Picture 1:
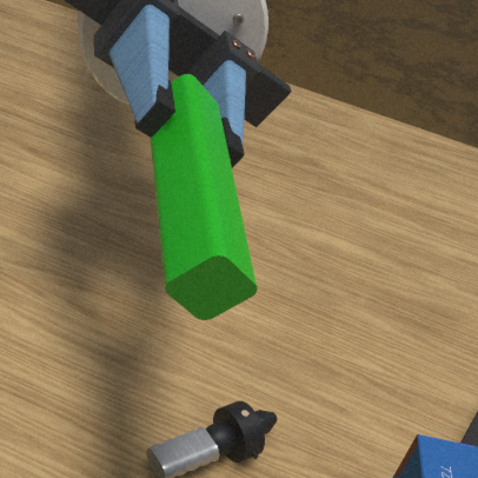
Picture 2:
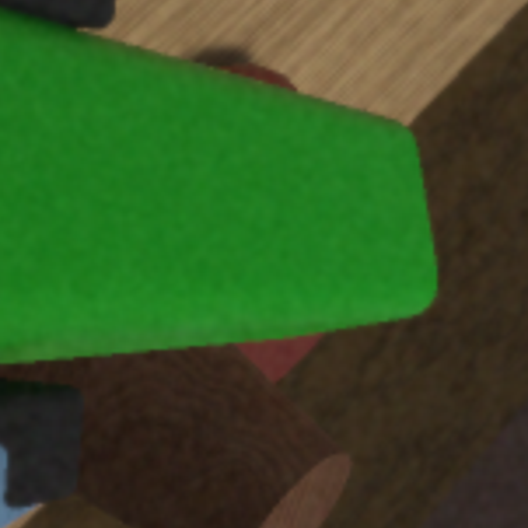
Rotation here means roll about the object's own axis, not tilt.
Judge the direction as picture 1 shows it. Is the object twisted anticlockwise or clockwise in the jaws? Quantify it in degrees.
Clockwise, 14 degrees
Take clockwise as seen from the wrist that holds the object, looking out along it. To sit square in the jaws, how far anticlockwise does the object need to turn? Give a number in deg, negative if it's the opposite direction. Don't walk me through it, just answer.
-14
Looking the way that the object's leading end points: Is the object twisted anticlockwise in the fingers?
Yes
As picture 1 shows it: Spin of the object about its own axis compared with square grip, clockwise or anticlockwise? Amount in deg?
Clockwise, 14 degrees
